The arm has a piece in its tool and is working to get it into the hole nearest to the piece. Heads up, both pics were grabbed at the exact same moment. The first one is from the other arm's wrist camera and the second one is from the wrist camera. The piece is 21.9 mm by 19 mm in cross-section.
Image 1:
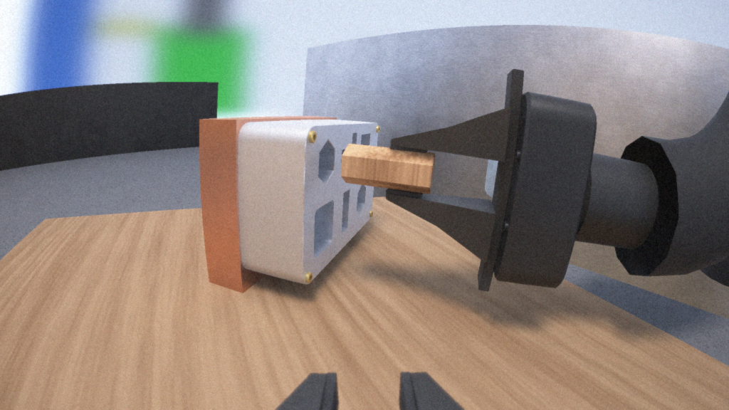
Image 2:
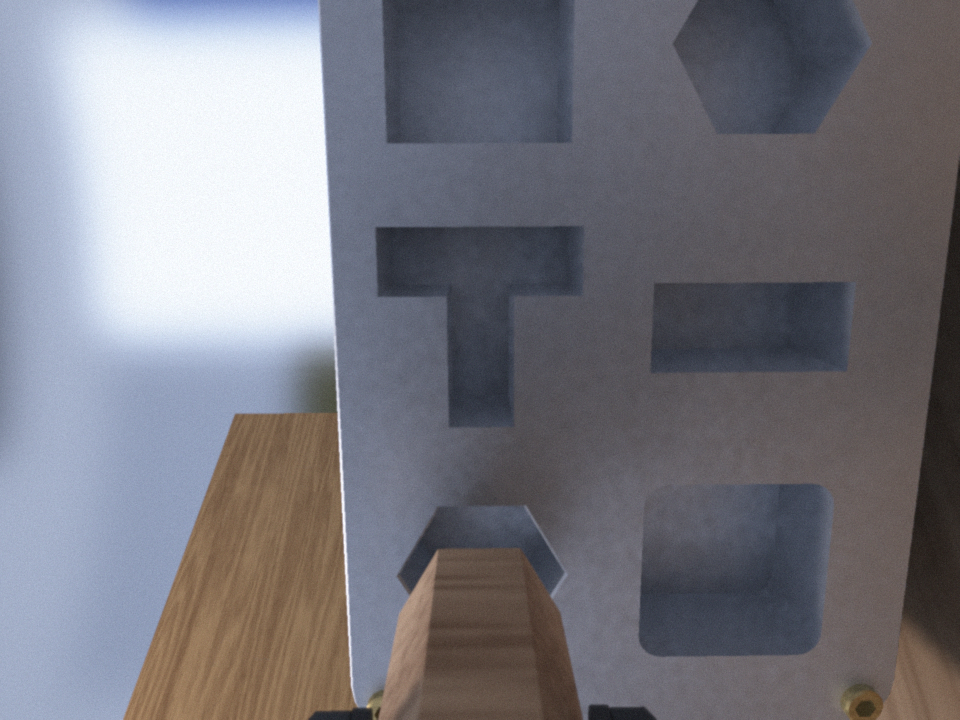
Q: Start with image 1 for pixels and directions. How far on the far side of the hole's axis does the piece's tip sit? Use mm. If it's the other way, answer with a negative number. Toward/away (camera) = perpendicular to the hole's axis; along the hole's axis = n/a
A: +1.0
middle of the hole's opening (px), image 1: [327, 162]
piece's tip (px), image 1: [347, 163]
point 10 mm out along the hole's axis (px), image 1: [343, 164]
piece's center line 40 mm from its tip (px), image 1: [419, 172]
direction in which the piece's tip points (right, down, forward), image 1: [-0.96, -0.14, 0.23]
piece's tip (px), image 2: [479, 612]
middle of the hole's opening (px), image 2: [482, 575]
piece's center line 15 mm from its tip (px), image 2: [480, 689]
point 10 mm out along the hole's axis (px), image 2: [482, 613]
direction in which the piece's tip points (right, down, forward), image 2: [-0.01, -0.19, 0.98]
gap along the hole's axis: 11.5 mm
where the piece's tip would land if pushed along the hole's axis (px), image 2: [479, 568]
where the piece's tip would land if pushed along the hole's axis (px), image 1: [327, 161]
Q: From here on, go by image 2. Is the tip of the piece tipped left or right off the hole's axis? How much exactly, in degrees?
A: 0°
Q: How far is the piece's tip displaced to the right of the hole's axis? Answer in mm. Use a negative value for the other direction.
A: -0.4
